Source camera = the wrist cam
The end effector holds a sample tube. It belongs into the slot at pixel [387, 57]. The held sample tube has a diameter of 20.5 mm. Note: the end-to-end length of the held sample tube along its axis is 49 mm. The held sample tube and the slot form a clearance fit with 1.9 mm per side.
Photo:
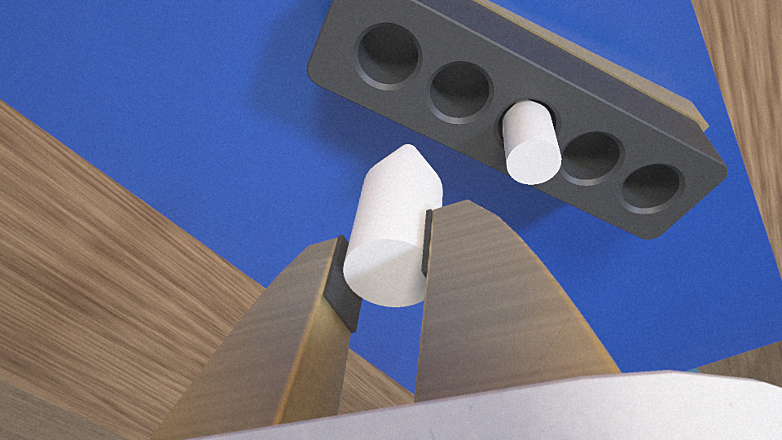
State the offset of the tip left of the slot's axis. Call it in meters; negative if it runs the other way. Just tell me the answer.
-0.013
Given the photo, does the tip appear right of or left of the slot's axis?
right
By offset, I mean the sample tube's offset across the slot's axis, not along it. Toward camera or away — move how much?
7 mm away from the camera.
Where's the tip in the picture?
(408, 152)
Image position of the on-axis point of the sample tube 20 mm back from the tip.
(402, 194)
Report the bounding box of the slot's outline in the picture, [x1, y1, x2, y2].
[357, 27, 417, 86]
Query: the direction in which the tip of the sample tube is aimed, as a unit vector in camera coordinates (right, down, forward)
[0.10, -0.64, 0.76]
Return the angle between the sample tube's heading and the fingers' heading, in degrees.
0.0
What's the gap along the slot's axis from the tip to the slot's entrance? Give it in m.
0.075 m
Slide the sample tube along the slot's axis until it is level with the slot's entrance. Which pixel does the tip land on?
(422, 48)
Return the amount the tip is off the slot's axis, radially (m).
0.015
